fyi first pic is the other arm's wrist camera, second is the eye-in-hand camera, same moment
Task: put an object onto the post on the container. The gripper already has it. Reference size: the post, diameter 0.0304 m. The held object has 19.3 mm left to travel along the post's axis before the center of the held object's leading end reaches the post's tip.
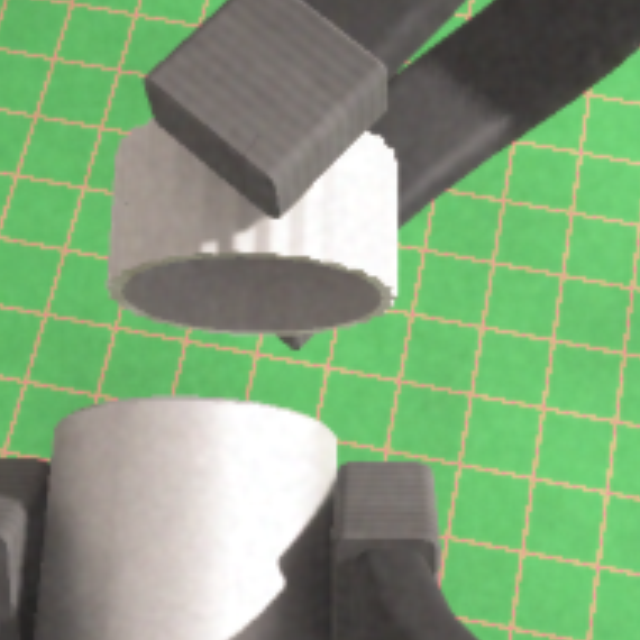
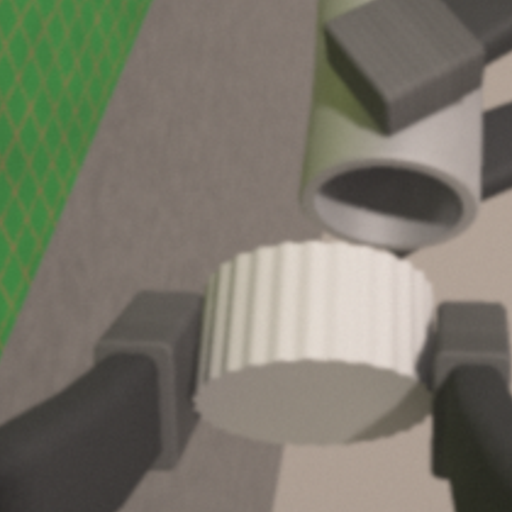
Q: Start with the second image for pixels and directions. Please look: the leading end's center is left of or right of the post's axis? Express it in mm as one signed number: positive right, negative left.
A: -9.6
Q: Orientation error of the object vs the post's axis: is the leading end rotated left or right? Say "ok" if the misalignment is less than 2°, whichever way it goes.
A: left
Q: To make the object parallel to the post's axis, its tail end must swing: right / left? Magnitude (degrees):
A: 4° left
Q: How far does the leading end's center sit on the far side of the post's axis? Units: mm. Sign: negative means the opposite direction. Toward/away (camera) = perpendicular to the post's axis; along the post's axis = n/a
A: -3.6
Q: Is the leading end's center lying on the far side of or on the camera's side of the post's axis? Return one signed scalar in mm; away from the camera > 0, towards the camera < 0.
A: -3.6
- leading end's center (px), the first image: [252, 297]
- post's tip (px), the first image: [197, 434]
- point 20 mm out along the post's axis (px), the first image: [206, 263]
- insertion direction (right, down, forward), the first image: [-0.01, 0.93, -0.37]
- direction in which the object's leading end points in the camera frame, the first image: [-0.01, 0.95, -0.31]
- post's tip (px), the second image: [389, 207]
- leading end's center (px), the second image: [320, 297]
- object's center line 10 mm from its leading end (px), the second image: [318, 358]
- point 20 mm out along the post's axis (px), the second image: [381, 316]
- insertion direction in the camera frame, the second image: [0.02, -0.83, 0.56]
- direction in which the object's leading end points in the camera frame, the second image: [-0.04, -0.83, 0.55]
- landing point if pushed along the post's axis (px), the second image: [332, 191]
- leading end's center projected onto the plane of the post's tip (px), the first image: [246, 455]
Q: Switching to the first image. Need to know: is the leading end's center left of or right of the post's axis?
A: right
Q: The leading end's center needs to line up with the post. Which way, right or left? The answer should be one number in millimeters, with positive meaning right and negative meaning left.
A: -5.5
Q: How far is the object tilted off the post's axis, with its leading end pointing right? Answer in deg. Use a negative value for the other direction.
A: +1
